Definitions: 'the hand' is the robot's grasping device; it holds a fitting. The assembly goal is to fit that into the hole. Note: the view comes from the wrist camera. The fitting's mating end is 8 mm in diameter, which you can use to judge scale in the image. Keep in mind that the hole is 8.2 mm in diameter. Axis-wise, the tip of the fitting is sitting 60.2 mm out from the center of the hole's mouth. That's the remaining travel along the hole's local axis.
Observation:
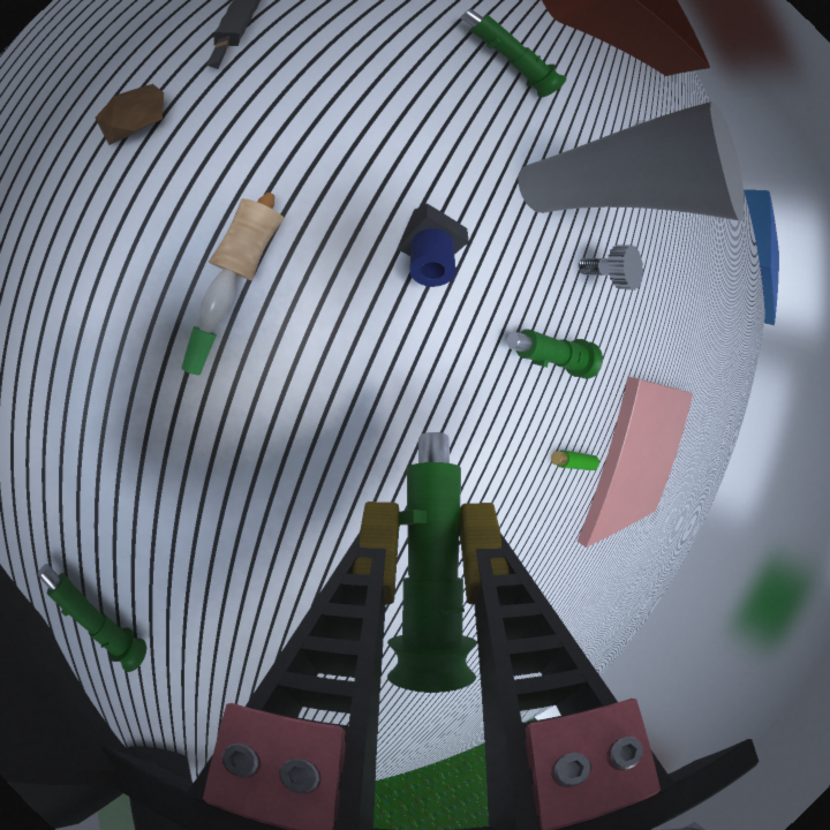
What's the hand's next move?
It's lined up and straight, so slide it straight in.
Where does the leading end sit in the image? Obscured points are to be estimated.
(434, 437)
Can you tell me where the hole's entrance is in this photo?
(432, 271)
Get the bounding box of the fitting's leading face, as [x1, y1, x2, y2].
[418, 431, 449, 441]
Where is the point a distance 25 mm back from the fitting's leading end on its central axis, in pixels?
(433, 534)
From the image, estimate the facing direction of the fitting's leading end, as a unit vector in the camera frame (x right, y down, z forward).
[0.01, -0.92, 0.39]
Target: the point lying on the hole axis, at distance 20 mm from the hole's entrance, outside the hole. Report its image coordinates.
(433, 314)
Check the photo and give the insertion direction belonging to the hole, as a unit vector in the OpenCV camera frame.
[0.01, -0.92, 0.39]
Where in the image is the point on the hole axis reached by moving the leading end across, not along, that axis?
(434, 437)
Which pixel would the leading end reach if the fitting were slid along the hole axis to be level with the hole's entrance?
(432, 271)
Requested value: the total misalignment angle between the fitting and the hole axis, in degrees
0
